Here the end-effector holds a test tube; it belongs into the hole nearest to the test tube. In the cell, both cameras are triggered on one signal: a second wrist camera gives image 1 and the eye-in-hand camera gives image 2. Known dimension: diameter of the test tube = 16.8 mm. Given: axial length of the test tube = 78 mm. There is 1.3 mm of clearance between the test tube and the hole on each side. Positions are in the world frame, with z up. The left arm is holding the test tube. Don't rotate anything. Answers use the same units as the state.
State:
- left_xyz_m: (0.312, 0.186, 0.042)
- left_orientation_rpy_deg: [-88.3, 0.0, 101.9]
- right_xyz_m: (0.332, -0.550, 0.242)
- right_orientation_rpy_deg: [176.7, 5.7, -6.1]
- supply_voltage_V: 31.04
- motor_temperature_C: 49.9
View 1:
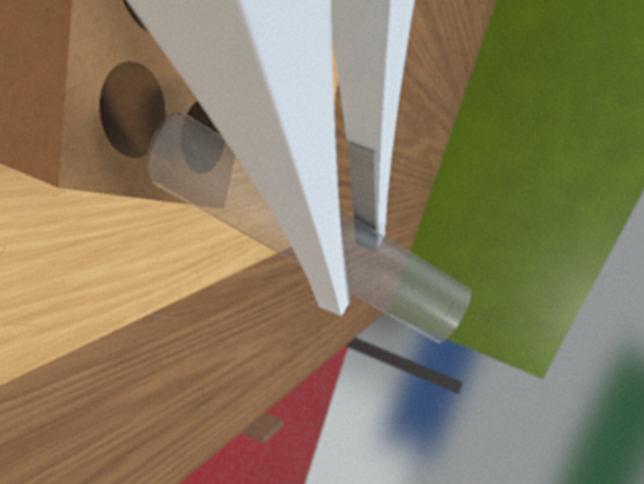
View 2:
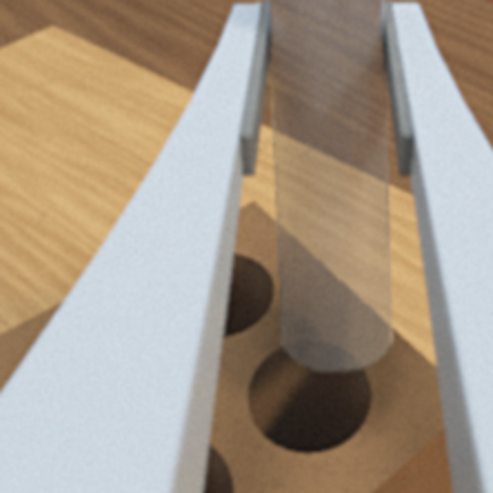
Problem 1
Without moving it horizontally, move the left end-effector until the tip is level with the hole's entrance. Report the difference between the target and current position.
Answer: (0.000, 0.000, -0.009)
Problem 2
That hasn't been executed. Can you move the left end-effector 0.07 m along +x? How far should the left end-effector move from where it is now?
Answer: (0.070, 0.000, 0.000)
